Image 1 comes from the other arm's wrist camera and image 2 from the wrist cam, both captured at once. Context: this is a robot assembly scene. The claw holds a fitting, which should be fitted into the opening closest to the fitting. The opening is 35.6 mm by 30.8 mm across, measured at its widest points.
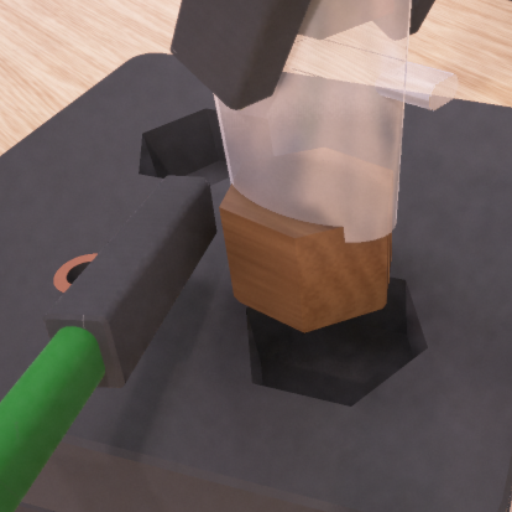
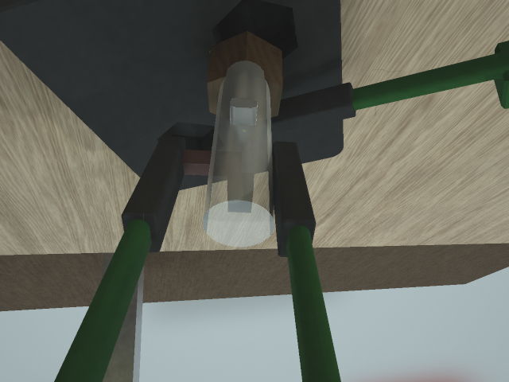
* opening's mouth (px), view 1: (334, 327)
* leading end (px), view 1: (317, 280)
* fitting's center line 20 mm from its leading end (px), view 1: (311, 185)
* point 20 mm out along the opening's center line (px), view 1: (323, 246)
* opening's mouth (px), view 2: (256, 39)
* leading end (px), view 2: (246, 62)
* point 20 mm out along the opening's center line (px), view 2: (262, 75)
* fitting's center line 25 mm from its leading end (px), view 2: (243, 111)
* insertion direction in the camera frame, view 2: [-0.11, -0.86, 0.50]
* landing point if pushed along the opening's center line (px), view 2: (244, 53)
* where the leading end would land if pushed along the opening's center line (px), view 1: (320, 299)
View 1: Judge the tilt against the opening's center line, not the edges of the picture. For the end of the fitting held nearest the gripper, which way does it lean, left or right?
right
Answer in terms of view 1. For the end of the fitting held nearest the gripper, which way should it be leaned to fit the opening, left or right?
left
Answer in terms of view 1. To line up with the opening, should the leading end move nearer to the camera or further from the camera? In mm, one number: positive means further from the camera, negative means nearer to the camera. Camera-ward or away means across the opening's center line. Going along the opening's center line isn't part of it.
-8
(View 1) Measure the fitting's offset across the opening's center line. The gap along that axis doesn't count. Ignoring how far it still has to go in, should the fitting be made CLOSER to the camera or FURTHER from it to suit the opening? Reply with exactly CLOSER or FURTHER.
CLOSER
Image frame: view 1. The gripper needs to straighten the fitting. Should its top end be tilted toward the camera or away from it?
toward
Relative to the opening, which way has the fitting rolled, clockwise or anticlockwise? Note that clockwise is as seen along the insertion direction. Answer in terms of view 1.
clockwise
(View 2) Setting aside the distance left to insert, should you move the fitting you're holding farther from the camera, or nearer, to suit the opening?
Nearer
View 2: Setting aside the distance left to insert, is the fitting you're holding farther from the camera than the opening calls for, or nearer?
Farther
